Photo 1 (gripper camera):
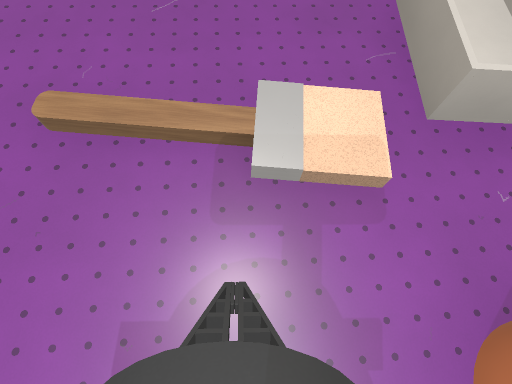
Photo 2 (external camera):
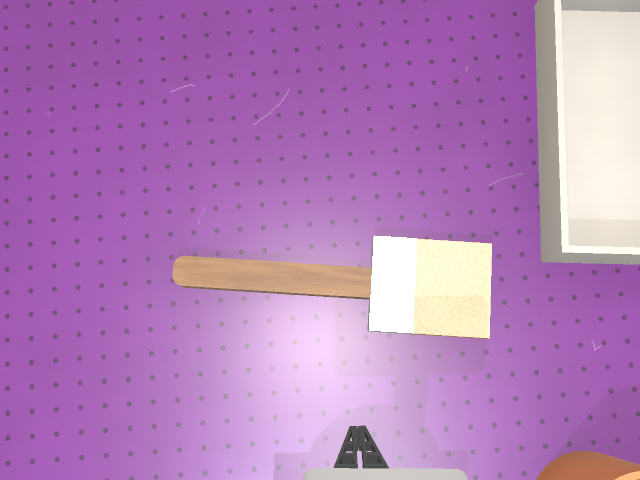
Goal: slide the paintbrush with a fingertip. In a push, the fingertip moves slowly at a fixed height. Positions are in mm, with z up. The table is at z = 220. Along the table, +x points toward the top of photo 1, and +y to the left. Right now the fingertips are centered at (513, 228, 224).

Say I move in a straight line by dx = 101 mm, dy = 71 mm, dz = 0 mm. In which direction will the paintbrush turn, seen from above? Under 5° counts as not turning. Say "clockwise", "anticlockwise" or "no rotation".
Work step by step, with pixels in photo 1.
The push goes from (235, 286) to (116, 101).
In photo 1, it goes mostly up.
The center of mass is at (254, 127).
The push's line passes left of the center of mass.
Pushing up, left of the center of mass, turns it clockwise.
Answer: clockwise

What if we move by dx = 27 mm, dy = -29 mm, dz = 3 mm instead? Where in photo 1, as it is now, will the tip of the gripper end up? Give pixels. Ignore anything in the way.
(297, 227)

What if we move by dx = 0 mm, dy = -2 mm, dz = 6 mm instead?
(238, 283)
